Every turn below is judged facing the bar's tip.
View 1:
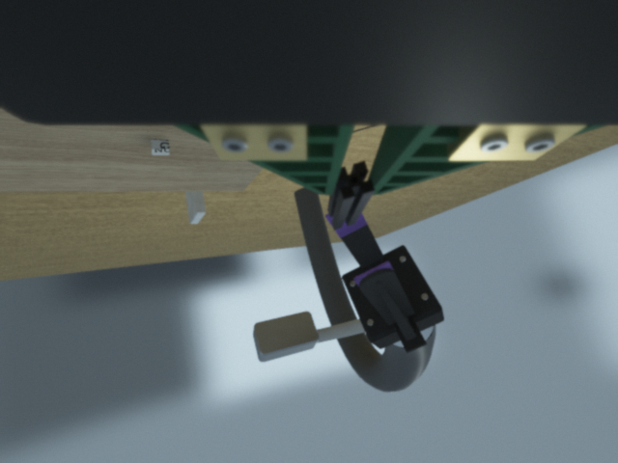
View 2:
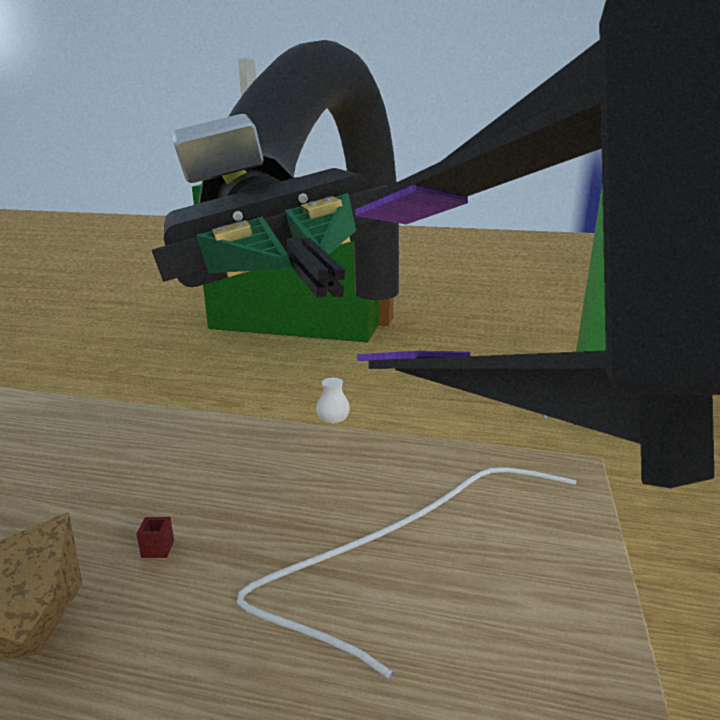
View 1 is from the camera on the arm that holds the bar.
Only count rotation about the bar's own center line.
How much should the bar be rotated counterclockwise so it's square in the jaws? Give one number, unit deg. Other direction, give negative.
17
